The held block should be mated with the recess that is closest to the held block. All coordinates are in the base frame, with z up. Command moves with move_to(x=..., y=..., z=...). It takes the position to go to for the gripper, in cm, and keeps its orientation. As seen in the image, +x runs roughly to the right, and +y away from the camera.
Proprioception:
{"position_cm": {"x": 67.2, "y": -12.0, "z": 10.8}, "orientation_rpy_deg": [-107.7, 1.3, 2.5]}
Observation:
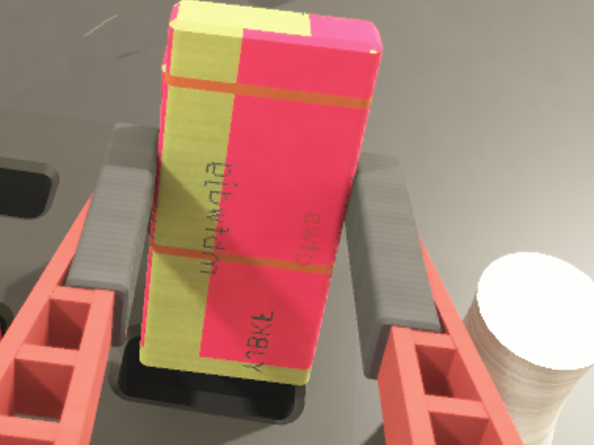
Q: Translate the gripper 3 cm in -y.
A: move_to(x=67.2, y=-15.0, z=10.8)
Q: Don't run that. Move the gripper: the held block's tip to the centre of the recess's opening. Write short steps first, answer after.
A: Now at {"x": 67.2, "y": -12.0, "z": 10.8}
Move by {"x": -0.2, "y": 0.0, "z": -0.5}
x: 67.2 - 0.2 = 67.0
y: -12.0 + 0.0 = -12.0
z: 10.8 - 0.5 = 10.3
Answer: move_to(x=67.0, y=-12.0, z=10.3)
